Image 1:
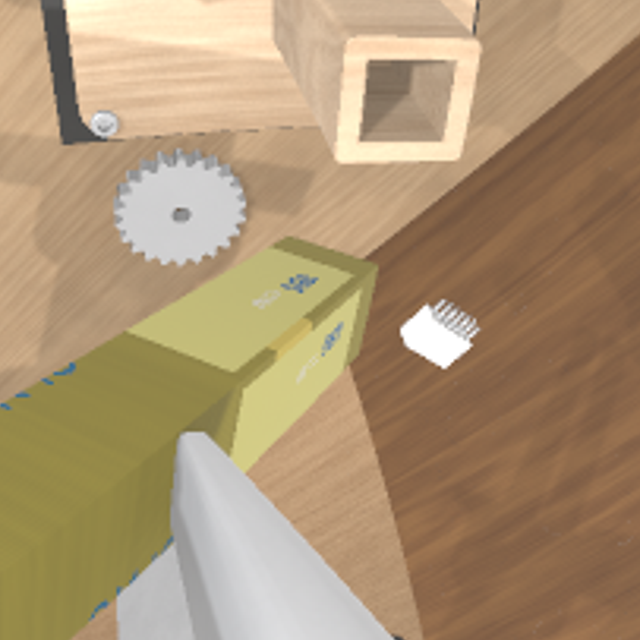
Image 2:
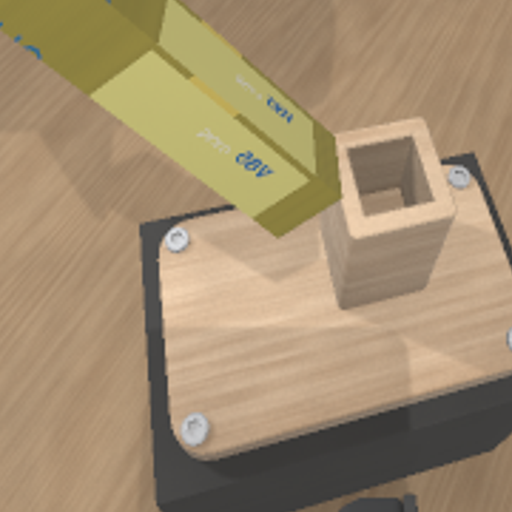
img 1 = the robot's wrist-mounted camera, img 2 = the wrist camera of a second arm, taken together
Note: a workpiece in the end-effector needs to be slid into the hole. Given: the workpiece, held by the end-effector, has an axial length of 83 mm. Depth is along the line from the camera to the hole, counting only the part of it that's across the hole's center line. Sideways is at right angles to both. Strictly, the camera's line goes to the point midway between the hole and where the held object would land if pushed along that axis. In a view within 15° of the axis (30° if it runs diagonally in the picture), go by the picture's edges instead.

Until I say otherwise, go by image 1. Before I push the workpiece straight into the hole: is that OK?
Not yet. Swing the workpiece's tail end 20 degrees right and 39 degrees to the far side, pivoting on its tip. Twist it 3 degrees counterclockwise, as seen from its tail end. Move the workpiece 26 mm right. Then guide it straight in.
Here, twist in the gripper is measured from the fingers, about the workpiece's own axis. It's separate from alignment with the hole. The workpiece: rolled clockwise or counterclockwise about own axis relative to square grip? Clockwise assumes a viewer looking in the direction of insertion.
Clockwise
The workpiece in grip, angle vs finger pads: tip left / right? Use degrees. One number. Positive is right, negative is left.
42
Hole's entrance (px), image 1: x=408, y=103
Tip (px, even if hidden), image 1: x=326, y=293
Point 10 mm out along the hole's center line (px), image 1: x=430, y=134
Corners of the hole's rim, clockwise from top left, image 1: x=369, y=61, x=458, y=62, x=444, y=142, x=360, y=143
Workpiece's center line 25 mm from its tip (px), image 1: x=254, y=350
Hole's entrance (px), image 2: x=390, y=173
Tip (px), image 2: x=310, y=188
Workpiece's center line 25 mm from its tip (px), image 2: x=215, y=110
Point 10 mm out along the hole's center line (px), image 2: x=395, y=152
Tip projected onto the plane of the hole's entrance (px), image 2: x=306, y=253
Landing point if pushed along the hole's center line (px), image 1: x=280, y=171
